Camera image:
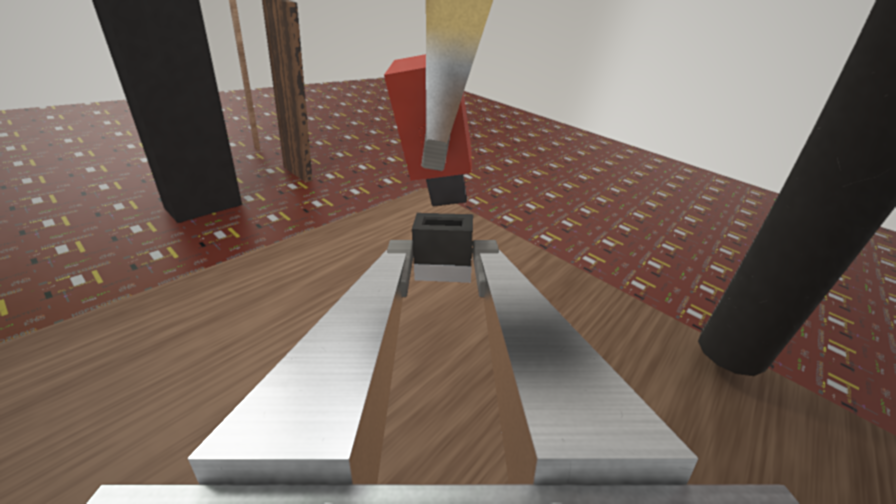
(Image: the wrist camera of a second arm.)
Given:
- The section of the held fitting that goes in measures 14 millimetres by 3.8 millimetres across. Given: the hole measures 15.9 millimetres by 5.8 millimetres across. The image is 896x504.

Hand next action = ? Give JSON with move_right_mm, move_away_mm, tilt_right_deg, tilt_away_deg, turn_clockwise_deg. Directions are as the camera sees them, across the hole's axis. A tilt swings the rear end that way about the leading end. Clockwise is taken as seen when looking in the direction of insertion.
{"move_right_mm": -2.5, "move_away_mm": 4.6, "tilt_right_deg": 9, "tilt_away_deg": 5, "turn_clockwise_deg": 1}

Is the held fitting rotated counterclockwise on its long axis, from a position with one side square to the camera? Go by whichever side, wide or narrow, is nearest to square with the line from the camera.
No

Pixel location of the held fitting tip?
[449, 202]

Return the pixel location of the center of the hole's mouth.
[443, 221]

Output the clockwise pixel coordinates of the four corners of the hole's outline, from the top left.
[425, 217], [462, 218], [462, 225], [423, 224]

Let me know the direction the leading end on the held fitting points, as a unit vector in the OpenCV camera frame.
[0.17, 0.78, 0.60]

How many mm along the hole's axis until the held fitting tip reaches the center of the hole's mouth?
10.9 mm

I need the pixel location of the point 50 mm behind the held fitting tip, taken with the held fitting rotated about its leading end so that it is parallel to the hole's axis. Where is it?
[449, 62]

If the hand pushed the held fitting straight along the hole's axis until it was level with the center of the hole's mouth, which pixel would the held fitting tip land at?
[449, 226]
